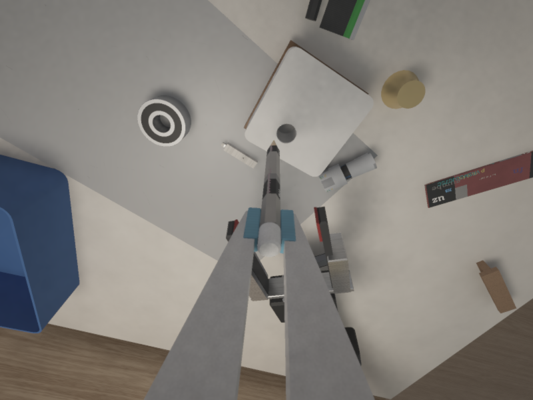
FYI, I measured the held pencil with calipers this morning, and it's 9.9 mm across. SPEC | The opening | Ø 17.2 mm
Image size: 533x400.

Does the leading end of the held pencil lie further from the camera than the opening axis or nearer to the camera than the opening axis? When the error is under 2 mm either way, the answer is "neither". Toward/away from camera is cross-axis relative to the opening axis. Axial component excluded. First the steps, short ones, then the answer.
Leading end at x=273, y=140, opening at x=286, y=133
Gap along the axis ≈ 5.6 mm
Pushed straight in, it lands at x=273, y=138
Its miss has a component of 4.5 px further from the camera
Scale that way ≈ 1.1 px/mm
Offset = 4.5 / 1.1 = 4.1 mm
Answer: Further
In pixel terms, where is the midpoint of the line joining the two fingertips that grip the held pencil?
x=270, y=215
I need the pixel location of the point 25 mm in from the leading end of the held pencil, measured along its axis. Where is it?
x=273, y=151
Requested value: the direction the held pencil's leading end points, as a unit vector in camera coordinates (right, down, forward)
[0.03, -0.51, 0.86]
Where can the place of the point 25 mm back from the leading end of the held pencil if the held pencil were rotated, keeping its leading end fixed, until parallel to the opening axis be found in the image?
x=273, y=151
